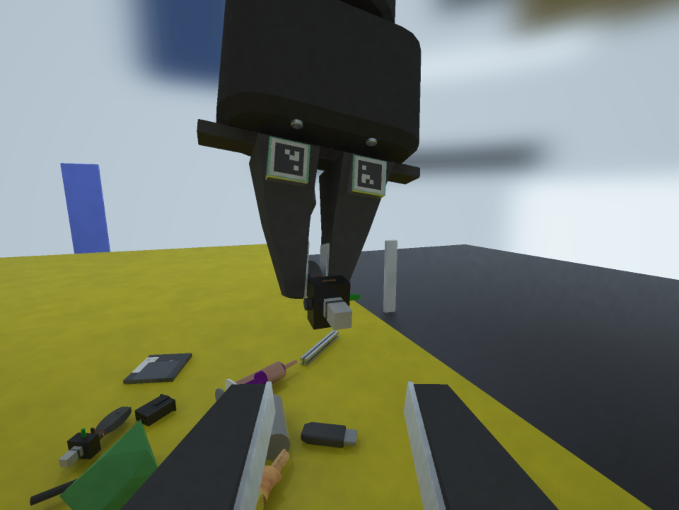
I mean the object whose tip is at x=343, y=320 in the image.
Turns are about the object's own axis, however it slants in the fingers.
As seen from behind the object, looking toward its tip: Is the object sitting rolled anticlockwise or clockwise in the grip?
clockwise
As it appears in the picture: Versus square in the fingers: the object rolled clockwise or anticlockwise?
anticlockwise
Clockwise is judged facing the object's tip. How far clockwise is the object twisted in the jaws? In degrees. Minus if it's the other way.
-8
